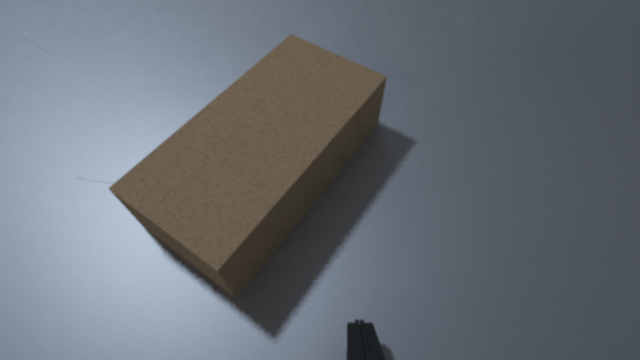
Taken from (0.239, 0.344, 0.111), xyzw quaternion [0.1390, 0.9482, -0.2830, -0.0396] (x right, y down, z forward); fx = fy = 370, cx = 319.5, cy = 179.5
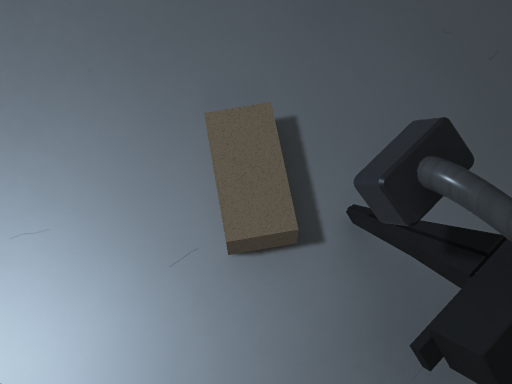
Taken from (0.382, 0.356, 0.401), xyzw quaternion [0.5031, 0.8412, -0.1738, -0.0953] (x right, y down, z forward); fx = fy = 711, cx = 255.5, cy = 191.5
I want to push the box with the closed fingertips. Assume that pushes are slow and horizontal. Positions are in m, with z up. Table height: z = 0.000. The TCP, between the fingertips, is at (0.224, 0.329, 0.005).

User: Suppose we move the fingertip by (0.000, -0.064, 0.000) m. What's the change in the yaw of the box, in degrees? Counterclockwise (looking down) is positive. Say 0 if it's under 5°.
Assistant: 20

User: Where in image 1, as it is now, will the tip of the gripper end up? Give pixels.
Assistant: (297, 152)

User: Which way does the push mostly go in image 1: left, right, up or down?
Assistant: up
